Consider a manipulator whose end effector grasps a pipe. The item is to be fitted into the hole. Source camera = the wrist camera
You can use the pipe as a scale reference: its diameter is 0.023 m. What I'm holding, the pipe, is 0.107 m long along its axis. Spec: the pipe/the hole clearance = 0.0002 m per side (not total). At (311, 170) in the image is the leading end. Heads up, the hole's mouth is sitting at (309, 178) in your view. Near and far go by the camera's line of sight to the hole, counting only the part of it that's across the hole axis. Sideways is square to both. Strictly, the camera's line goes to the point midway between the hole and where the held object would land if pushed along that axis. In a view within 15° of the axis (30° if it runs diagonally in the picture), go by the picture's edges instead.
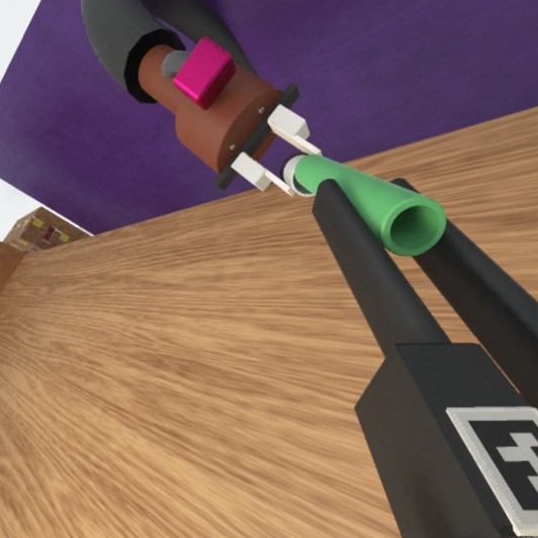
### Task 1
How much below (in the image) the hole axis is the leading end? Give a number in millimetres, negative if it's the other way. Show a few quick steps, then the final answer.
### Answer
Leading end at (311, 170), hole at (309, 178)
Gap along the axis ≈ 0.9 mm
Pushed straight in, it lands at (310, 170)
Its miss has a component of 7.2 px up in the image
Scale that way ≈ 1.5 px/mm
Offset = 7.2 / 1.5 = 4.8 mm
So: -4.8
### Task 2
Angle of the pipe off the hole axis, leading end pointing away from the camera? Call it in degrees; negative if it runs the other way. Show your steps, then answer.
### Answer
If it were straight, the pipe would be seen about 22° from end-on
It's seen about 22° from end-on
Its tail end leans 22 - 22 = 0°
So: 0
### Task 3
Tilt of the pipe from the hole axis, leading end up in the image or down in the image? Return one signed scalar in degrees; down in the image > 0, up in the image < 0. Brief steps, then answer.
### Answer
Leading end at (311, 170)
50 mm back along its center line: (343, 188)
If it were straight, that would be at (343, 187)
The difference has a component of 0.5 px down in the image
At about 1.97 px/mm, that's 0.5 / 1.97 = 0.3 mm
Its tail end leans asin(0.3 / 50) = 0° that way
So: 0
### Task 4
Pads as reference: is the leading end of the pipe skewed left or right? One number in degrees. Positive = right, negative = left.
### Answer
0
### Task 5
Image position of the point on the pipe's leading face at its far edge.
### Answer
(324, 178)
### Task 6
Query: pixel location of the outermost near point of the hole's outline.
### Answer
(295, 170)
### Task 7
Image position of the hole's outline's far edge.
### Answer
(323, 186)
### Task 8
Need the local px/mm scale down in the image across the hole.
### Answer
1.5
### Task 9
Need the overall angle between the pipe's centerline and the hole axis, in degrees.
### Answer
1 degree
